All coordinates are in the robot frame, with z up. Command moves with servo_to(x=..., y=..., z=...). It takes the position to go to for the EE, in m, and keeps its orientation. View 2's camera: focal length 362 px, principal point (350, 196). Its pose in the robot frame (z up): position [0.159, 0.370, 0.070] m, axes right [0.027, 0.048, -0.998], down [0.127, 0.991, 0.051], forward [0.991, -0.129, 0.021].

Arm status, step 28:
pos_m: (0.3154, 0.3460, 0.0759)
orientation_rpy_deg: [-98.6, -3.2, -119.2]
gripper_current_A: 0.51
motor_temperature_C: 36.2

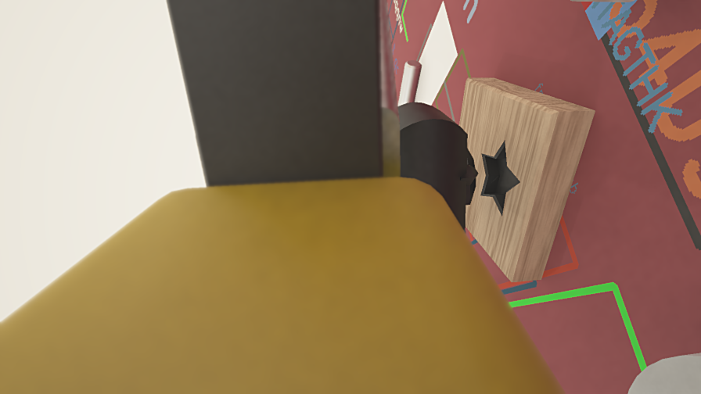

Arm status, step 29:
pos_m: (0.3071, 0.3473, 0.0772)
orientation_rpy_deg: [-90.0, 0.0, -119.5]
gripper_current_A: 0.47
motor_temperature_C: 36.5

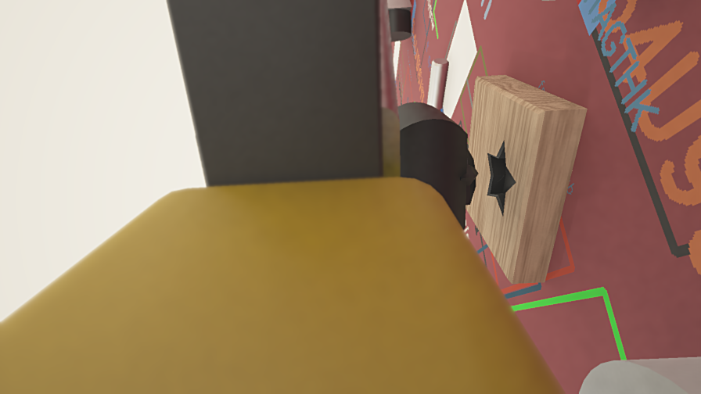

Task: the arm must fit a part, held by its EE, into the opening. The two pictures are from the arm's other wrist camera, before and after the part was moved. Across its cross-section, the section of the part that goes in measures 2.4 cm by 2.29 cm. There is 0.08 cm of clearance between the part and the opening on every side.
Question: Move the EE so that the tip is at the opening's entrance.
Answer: servo_to(x=0.3077, y=0.3499, z=0.0672)

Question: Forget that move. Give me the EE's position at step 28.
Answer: (0.3154, 0.3460, 0.0759)
